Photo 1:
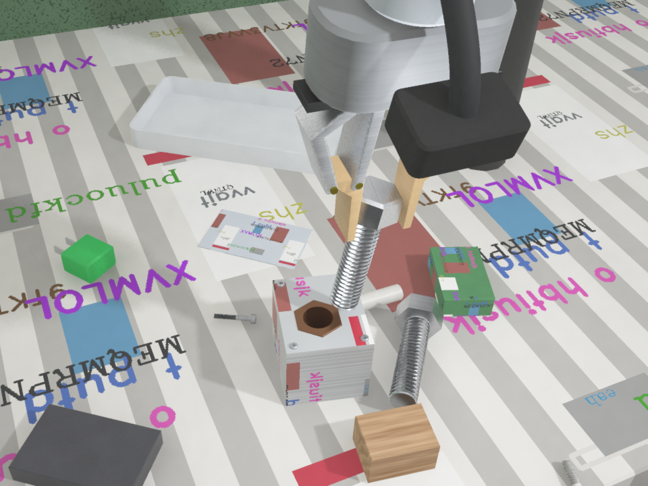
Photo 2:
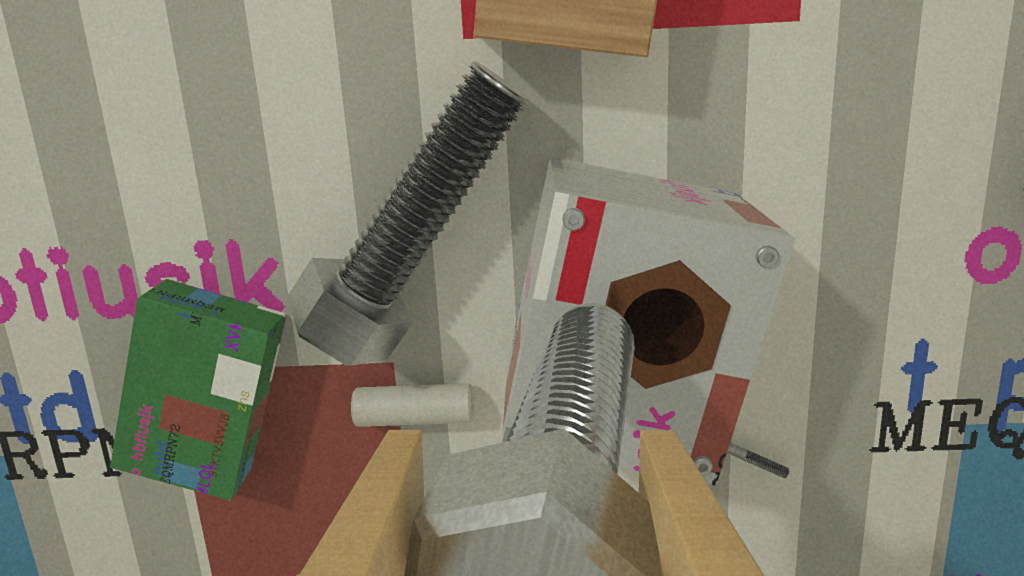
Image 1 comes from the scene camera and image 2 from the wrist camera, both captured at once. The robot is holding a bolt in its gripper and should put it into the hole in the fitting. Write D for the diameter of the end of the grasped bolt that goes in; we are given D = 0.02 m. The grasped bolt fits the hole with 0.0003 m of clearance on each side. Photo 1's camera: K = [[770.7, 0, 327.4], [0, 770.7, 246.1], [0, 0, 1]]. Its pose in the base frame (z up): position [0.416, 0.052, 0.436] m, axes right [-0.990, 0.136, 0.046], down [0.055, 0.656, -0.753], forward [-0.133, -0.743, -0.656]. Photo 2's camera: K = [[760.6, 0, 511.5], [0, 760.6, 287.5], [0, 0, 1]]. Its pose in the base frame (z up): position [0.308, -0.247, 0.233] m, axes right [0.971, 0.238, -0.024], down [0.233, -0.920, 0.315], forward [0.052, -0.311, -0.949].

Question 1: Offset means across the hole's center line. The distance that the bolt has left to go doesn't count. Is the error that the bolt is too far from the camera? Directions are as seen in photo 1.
Yes

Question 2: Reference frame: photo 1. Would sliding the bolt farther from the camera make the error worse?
Yes

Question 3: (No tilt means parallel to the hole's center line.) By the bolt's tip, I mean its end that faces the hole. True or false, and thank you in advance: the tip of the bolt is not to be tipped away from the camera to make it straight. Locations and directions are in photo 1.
False

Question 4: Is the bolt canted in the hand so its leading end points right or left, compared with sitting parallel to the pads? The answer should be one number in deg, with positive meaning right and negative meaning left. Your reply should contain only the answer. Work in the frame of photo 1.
-10
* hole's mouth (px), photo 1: [317, 317]
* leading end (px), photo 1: [343, 301]
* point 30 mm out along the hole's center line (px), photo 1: [319, 285]
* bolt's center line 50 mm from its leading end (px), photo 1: [360, 243]
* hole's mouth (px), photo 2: [662, 327]
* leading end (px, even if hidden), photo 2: [592, 340]
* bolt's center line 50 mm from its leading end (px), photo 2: [563, 448]
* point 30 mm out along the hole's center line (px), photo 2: [686, 379]
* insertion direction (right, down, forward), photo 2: [0.02, -0.31, 0.95]
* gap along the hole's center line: 9.4 mm
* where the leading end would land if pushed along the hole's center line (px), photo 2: [589, 326]
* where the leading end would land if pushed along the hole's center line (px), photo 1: [342, 311]

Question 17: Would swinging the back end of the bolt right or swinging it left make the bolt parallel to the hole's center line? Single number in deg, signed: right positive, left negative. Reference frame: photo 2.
+10

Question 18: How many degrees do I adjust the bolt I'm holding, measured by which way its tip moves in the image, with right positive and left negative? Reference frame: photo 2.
-10°
